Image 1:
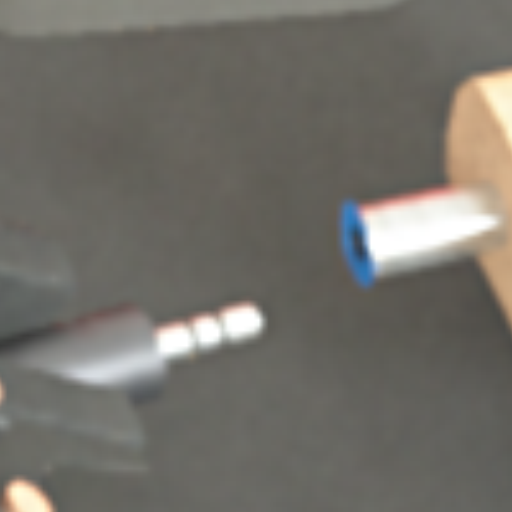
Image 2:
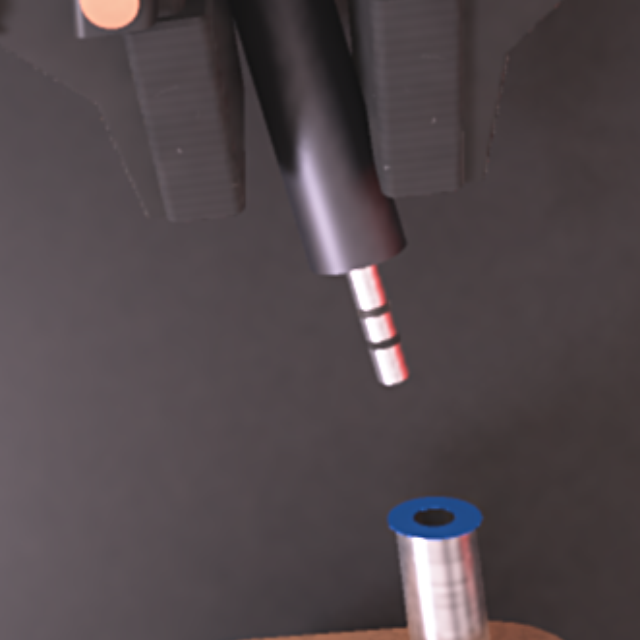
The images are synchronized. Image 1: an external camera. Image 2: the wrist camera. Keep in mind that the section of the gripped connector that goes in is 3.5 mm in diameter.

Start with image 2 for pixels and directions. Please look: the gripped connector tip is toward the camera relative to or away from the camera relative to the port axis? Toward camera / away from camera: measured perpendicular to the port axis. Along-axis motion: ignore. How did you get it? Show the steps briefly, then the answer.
Image 2: leading end at (395, 380), port at (434, 517)
Image 1: leading end at (254, 319), port at (358, 244)
Let g be the gap along the axis, d the offset away from image 2's camera, and s the offset to the right in image 2
s ≈ -2.0 mm
In image 2 it looks 13.0 mm out along the axis: 0.91 g + 0.41 d + 0.01 s = 13.0
In image 1 it looks 5.4 mm across the axis (down is positive): 0.53 d - 0.85 s = 5.4
Solving: g = 11.2 mm, d = 7.0 mm
Final answer: Away

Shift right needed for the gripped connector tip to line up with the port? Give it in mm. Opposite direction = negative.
2.0

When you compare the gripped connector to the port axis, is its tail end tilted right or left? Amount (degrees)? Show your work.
Leading end at (395, 380)
30 mm back along its center line: (314, 109)
If it were straight, that would be at (359, 98)
The difference has a component of 45.1 px left
At about 9.51 px/mm, that's 45.1 / 9.51 = 4.7 mm
Its tail end leans asin(4.7 / 30) = 9° that way, so its leading end points right
Final answer: 9° left

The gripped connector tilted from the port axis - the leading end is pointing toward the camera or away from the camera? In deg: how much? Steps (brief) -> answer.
If it were straight, the gripped connector would be seen about 74° from end-on
It's seen about 66° from end-on
Its tail end leans 74 - 66 = 8° toward the camera, so its leading end points away from the camera
Final answer: 8° away
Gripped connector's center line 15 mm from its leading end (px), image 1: (130, 355)
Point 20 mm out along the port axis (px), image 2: (407, 307)
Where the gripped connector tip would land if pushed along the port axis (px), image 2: (409, 488)
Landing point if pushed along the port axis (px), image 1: (356, 297)
